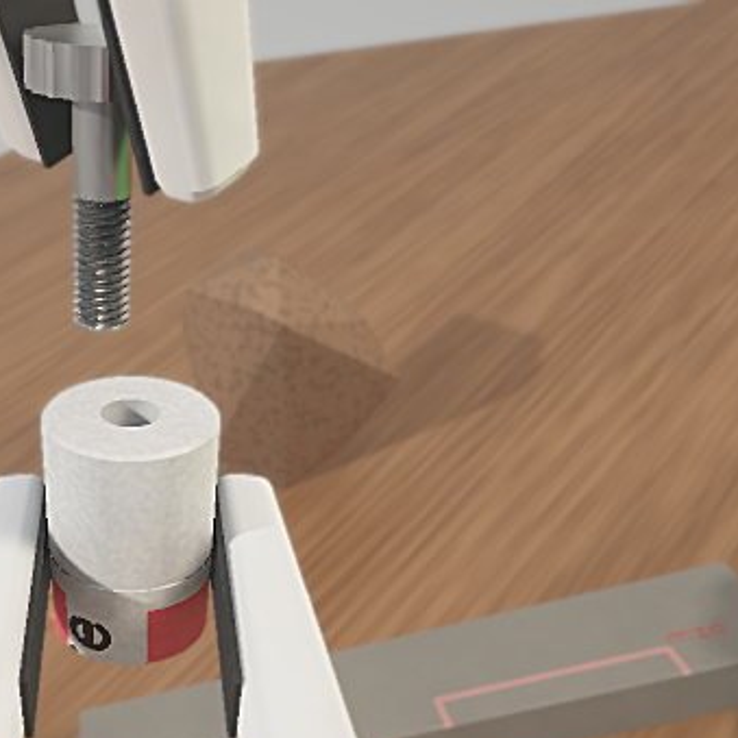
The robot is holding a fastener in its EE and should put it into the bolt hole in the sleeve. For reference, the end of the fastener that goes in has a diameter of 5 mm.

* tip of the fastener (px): [101, 321]
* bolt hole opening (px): [130, 412]
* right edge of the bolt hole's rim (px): [161, 412]
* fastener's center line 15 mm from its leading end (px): [102, 140]
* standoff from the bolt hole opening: 7.7 mm
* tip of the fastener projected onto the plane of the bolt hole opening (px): [103, 399]
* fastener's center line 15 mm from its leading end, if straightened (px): [98, 139]
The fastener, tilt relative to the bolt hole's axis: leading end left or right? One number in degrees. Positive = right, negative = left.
-1.4
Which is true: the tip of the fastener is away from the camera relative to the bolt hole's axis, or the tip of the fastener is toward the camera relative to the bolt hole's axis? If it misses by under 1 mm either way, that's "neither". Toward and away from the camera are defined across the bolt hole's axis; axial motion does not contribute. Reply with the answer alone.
away
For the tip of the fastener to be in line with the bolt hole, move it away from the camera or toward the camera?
toward
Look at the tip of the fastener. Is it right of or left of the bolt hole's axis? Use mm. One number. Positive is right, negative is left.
-2.5
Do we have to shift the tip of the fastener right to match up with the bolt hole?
yes
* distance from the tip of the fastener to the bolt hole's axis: 3.8 mm
